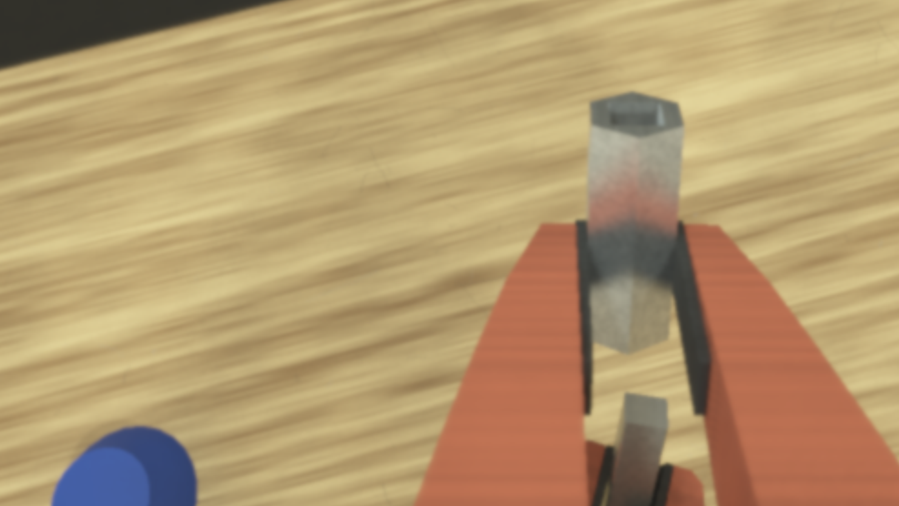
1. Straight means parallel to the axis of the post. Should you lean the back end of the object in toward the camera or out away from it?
away

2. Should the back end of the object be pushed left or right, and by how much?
Right, 7°

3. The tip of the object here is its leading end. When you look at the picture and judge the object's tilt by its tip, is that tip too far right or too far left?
The tip is too far right.

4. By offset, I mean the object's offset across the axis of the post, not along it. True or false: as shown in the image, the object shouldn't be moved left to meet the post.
True

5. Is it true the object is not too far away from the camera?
No

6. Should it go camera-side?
Yes.

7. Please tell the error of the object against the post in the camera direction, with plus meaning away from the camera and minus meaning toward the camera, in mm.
+3.0 mm

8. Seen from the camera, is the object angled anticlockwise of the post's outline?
Yes

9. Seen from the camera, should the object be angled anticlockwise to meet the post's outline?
No

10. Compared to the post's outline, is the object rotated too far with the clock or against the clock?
against
